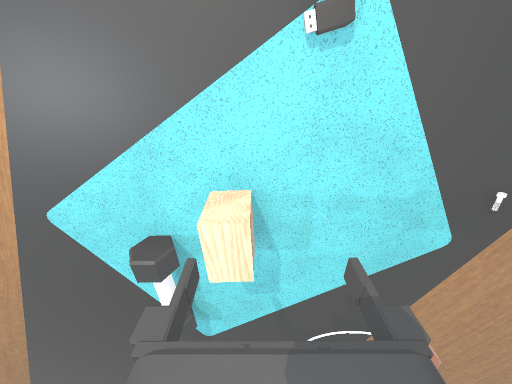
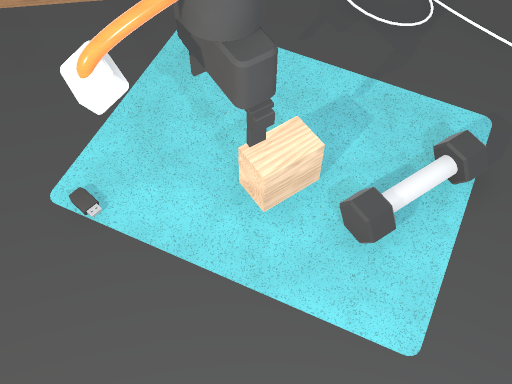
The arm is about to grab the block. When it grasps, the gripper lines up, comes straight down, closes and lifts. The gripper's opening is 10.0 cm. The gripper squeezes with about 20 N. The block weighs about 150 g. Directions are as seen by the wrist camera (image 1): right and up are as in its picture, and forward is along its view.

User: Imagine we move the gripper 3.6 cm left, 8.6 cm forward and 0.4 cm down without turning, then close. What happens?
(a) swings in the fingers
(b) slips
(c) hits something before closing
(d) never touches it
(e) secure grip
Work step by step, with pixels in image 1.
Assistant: Open fingertips: [186, 242] and [278, 242]
Their height above the table: 4.4 cm
Way in: clear.
The fingers overlap it by 2.1 cm from their tips.
Width at the pads: 4.8 cm
Once gripped, the pads press on it head-on.
Weight: about 150 g
Center of mass: [231, 234], 0.3 cm horizontally from the middle of where it's gripped
The pads can hold that.
Answer: e

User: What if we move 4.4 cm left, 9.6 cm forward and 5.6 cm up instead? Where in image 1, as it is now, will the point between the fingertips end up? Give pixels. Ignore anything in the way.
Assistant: [227, 188]

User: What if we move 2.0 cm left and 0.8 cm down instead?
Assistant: [242, 279]

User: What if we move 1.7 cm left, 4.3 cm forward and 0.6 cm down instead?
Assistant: [248, 256]

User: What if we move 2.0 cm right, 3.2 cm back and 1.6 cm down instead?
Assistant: [314, 321]

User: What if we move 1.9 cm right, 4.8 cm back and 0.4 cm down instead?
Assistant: [323, 316]

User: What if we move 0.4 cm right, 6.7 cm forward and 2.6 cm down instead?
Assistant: [271, 269]

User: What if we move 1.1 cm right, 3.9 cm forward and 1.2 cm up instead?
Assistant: [281, 237]

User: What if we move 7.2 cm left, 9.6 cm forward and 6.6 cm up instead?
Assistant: [202, 179]
